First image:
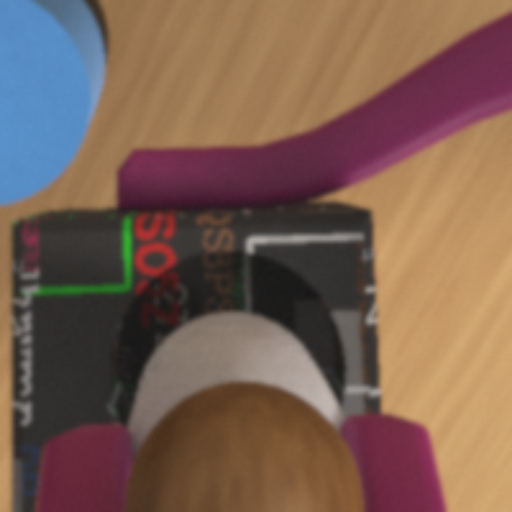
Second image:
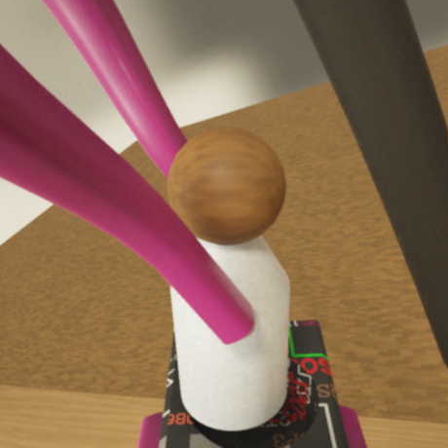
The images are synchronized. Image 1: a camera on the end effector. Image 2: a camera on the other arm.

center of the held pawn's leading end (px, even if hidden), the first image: (231, 409)
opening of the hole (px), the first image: (228, 371)
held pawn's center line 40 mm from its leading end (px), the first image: (242, 496)
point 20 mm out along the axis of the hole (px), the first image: (231, 401)
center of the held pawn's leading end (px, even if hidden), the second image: (234, 388)
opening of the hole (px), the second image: (252, 396)
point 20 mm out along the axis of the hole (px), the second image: (251, 315)
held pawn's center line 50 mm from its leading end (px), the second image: (225, 146)
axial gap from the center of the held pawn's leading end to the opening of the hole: 2.4 mm
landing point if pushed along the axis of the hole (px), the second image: (234, 397)
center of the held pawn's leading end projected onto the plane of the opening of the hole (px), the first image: (230, 406)

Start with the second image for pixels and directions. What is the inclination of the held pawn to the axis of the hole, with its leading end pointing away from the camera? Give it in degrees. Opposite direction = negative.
0.2

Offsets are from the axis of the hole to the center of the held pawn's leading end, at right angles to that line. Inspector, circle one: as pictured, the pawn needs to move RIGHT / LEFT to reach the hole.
Right

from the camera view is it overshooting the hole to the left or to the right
to the left

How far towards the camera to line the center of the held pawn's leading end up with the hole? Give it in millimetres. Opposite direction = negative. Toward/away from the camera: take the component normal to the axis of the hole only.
-0.2
